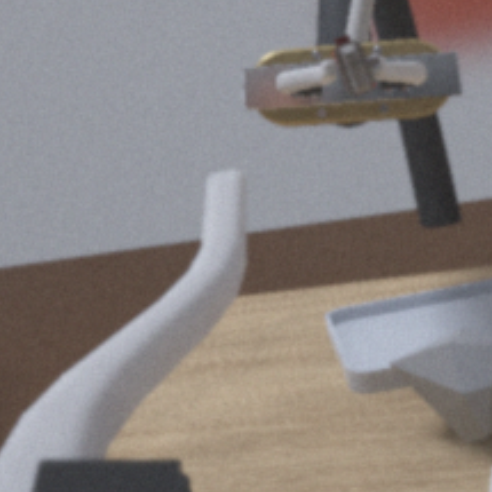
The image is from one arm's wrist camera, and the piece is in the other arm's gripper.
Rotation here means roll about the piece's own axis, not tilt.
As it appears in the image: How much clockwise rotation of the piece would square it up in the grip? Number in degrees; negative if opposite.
15
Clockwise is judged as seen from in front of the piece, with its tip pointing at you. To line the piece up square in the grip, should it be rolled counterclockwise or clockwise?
clockwise
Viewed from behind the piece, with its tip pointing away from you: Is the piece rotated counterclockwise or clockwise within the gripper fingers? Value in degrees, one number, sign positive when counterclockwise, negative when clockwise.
-15
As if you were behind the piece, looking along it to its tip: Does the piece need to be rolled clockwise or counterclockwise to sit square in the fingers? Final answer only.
counterclockwise
